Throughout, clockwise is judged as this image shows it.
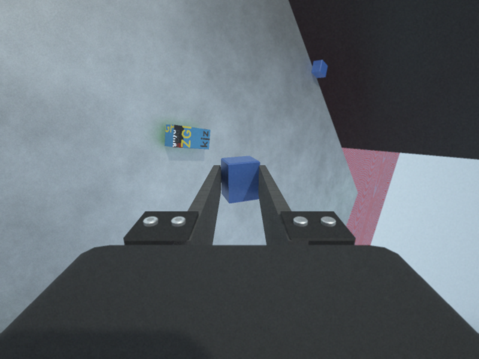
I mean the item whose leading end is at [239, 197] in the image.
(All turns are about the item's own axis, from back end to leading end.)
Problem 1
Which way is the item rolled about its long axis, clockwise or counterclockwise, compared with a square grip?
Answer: counterclockwise
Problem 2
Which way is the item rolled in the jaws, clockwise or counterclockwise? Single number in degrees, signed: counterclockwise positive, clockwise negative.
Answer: +19.6
